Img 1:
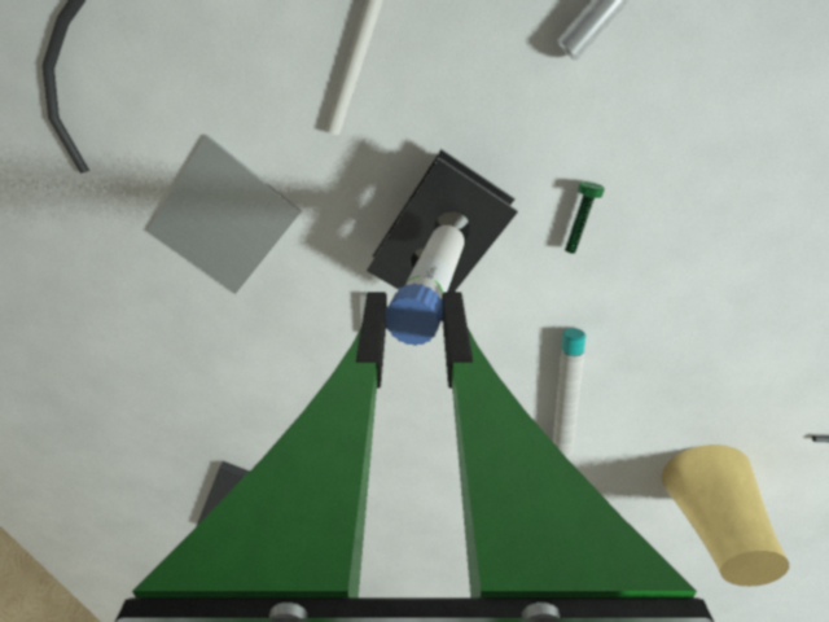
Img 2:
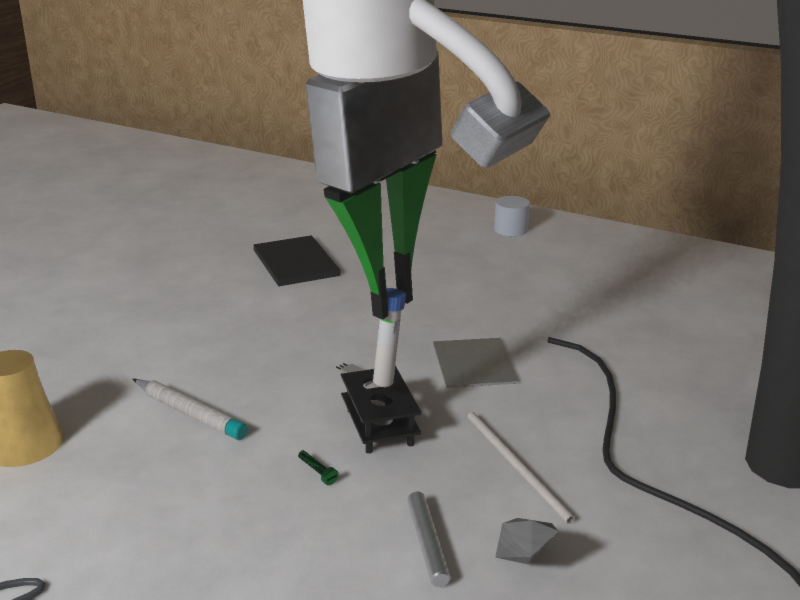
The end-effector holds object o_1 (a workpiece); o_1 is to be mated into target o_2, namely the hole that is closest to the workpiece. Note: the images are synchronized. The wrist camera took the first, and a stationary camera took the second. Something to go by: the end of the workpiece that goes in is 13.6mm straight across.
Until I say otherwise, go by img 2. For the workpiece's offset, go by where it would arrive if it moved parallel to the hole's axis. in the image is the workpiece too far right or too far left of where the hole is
too far right
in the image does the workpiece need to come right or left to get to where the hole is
left
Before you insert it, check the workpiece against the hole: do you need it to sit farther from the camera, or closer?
Closer
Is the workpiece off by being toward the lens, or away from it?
Away from the lens, 1.0 mm.
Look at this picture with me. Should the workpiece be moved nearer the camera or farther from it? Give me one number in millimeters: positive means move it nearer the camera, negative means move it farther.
+1.0 mm
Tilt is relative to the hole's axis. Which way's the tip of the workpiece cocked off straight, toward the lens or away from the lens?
Toward
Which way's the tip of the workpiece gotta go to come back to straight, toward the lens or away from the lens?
Away
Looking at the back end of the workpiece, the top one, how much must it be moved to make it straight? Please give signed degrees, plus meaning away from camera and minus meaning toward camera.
-5°
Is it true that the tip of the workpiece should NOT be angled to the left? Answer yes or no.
yes
